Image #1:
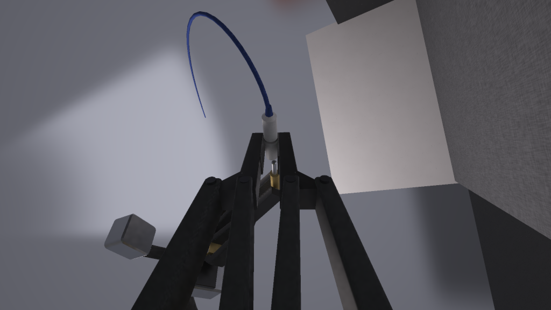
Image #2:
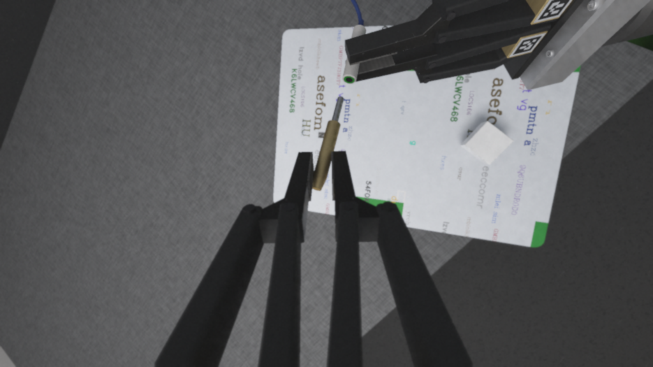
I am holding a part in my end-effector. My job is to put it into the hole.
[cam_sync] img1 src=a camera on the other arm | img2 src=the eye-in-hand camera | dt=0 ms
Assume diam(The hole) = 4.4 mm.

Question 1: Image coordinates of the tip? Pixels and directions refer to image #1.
(273, 161)
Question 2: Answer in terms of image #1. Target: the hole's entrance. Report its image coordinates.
(271, 155)
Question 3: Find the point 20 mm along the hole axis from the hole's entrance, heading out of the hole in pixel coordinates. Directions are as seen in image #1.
(273, 170)
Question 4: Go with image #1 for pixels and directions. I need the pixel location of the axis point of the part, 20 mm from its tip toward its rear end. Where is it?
(274, 174)
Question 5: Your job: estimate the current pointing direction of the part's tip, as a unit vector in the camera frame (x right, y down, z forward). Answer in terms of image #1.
[-0.03, -0.54, -0.84]
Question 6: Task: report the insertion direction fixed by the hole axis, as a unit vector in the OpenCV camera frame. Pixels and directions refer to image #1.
[-0.03, -0.57, -0.82]
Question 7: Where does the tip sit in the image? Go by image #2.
(341, 97)
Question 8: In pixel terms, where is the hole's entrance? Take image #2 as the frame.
(349, 79)
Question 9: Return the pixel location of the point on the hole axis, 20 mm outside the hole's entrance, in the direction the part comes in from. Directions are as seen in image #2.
(343, 108)
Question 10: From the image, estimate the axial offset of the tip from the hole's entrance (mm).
12
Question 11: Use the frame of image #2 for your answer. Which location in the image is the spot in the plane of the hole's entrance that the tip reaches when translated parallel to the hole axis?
(344, 80)
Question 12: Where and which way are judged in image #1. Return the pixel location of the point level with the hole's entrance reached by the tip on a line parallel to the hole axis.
(273, 152)
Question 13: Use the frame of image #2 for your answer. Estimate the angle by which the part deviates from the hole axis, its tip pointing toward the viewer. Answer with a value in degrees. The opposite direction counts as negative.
0
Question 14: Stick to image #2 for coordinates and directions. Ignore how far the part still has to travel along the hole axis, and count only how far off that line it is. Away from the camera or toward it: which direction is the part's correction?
Toward the camera.
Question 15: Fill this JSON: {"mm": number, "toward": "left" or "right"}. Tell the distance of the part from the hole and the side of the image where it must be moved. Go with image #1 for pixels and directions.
{"mm": 1, "toward": "left"}
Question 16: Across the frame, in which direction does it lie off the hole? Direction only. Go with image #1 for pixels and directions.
right
